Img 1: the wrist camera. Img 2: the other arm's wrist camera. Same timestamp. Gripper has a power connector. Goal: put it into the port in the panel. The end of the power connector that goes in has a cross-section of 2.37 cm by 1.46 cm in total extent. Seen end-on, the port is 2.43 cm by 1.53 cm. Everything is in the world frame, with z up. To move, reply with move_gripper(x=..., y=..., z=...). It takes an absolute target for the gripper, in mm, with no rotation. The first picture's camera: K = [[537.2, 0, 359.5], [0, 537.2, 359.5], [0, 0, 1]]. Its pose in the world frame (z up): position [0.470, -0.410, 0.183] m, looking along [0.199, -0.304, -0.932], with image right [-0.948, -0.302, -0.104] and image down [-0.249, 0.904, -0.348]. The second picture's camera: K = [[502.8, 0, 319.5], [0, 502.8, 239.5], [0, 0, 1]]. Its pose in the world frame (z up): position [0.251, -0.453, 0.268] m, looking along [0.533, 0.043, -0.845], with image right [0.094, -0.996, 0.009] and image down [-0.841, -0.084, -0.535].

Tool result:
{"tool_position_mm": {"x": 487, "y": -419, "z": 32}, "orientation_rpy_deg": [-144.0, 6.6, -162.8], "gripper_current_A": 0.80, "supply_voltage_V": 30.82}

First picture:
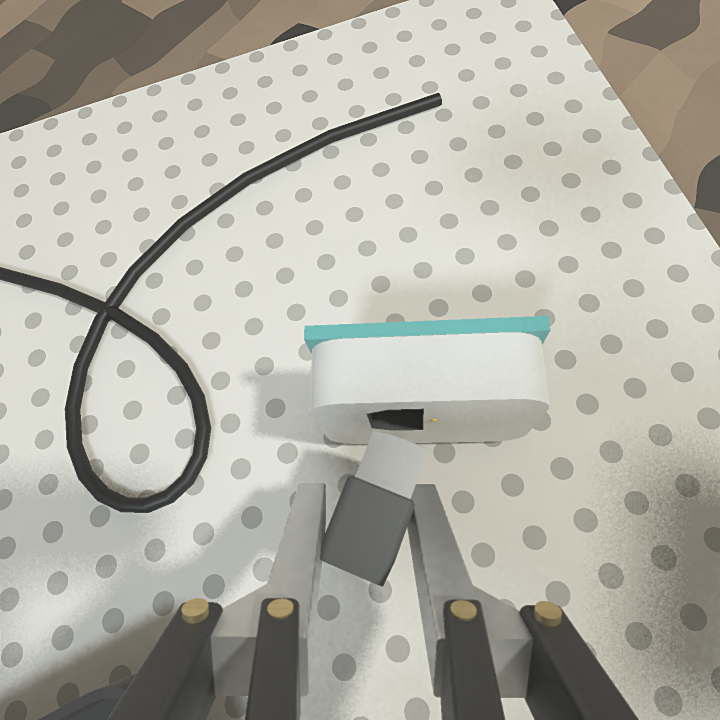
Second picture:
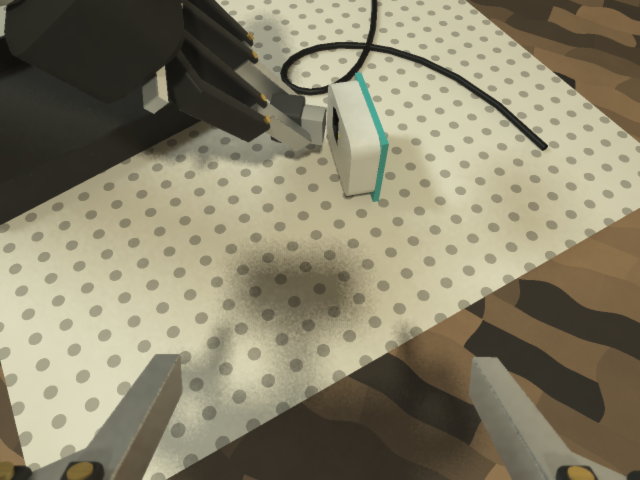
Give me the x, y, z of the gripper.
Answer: {"x": 487, "y": -419, "z": 32}
